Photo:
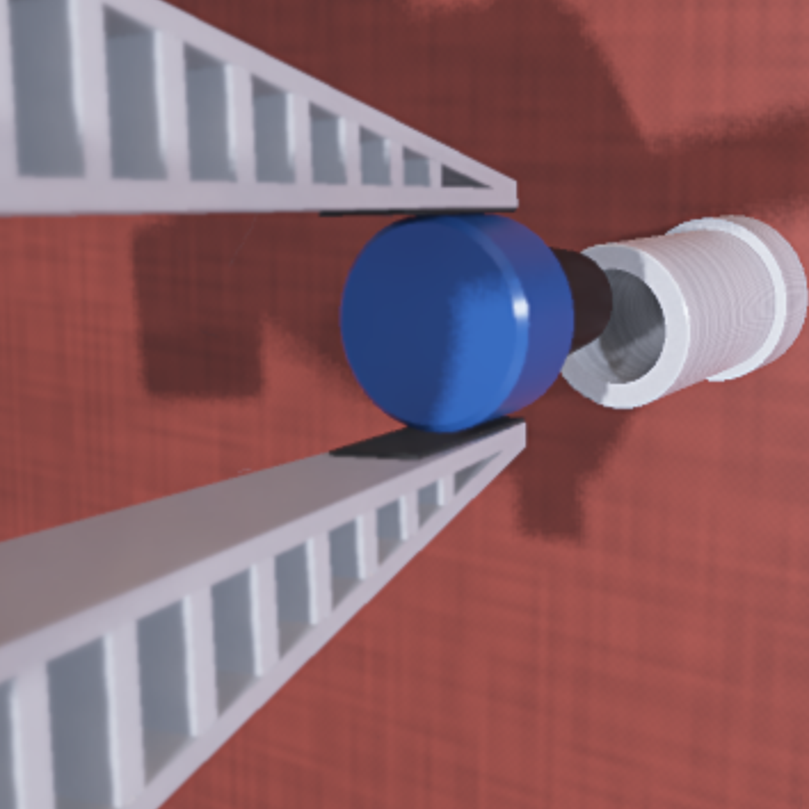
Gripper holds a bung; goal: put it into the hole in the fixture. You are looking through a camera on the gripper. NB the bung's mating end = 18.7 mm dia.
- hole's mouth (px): (613,326)
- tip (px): (567,299)
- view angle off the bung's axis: 27 degrees
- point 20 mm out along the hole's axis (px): (547,345)
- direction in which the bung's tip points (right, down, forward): [0.35, -0.06, 0.93]
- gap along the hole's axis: 18.4 mm
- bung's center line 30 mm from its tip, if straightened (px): (442,327)
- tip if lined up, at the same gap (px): (553,343)
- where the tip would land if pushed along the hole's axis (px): (627,286)
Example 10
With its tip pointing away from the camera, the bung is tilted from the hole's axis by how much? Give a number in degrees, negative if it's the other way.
+5
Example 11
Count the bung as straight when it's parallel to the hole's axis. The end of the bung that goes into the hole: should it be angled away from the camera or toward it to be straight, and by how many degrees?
Toward the camera, 5°
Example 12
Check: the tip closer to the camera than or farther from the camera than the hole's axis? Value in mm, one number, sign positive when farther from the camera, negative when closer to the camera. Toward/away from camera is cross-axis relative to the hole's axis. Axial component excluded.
-4.2
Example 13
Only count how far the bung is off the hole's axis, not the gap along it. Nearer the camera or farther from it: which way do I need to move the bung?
Farther from it.
